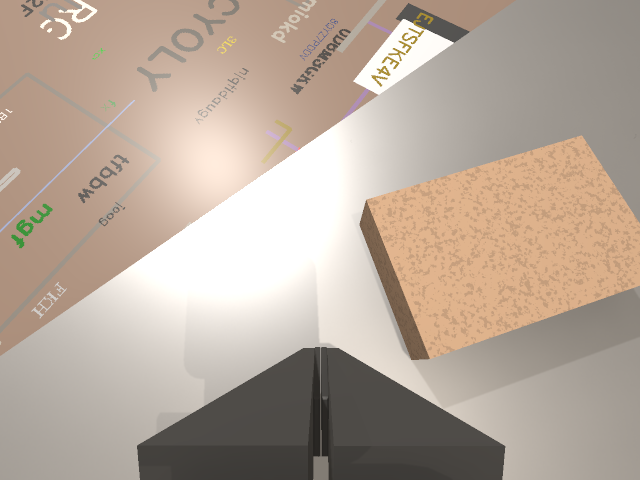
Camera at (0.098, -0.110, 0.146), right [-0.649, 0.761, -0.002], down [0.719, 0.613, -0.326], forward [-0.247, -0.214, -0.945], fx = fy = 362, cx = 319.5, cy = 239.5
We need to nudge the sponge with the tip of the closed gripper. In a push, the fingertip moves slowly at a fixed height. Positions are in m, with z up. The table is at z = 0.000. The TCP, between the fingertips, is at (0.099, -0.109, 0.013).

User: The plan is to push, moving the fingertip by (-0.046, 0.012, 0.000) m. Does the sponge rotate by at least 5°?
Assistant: No.

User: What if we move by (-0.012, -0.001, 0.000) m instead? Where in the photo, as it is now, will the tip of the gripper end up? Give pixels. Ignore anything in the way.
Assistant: (340, 342)
